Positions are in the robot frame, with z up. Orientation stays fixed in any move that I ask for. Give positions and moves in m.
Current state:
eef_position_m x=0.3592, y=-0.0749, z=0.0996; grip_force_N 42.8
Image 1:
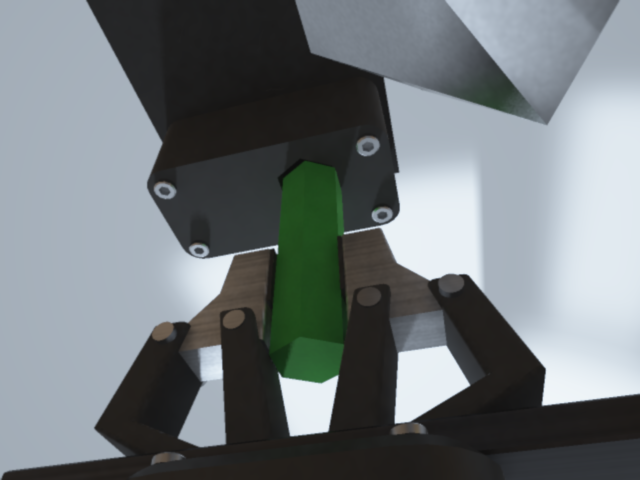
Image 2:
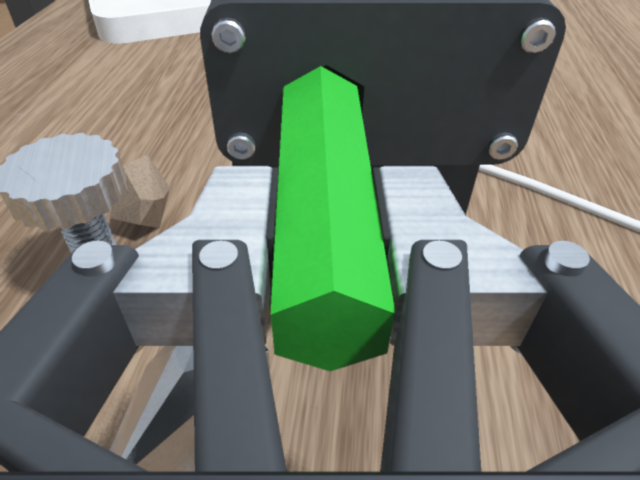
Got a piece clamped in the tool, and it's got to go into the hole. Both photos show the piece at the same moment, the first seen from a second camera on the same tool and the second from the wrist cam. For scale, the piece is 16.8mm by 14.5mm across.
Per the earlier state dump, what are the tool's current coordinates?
x=0.3592, y=-0.0749, z=0.0996

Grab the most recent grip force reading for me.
42.8 N
